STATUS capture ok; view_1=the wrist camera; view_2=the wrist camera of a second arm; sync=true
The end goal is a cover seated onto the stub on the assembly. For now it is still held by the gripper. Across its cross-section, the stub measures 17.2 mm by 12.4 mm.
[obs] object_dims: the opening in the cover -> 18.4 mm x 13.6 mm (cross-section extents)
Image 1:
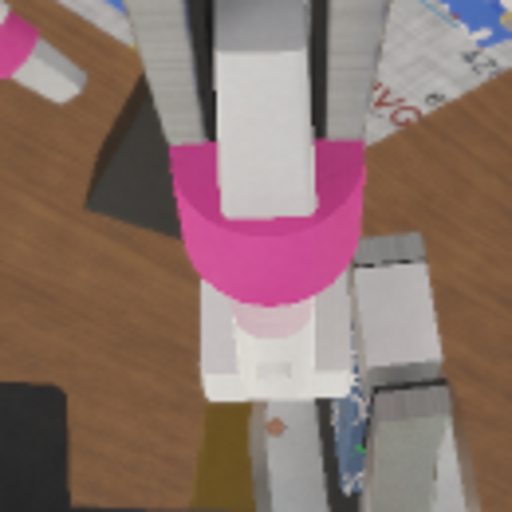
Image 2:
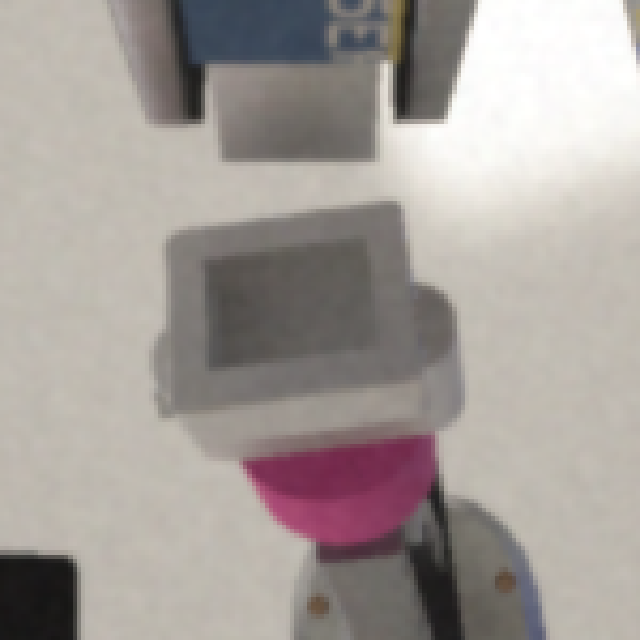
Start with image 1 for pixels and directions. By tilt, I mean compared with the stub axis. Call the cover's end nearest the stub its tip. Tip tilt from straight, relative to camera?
8° toward the camera.

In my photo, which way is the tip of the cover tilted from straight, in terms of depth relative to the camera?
Toward the camera

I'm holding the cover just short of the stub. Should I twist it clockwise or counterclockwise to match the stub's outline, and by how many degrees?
Counterclockwise, 5 degrees.

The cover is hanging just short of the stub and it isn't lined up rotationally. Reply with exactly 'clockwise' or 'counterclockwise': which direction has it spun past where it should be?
clockwise

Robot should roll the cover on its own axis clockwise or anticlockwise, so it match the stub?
anticlockwise

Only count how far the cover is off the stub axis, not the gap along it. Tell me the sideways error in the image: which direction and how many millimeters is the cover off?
Left, 19 mm

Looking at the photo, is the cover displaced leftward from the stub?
Yes

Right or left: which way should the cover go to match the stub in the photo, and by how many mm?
Right, 19 mm

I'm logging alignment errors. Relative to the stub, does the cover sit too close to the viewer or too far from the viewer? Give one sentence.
It sits too close to the viewer.

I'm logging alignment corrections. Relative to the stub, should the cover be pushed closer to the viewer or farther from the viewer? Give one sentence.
It should be pushed farther from the viewer.

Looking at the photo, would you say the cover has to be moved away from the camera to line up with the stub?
Yes
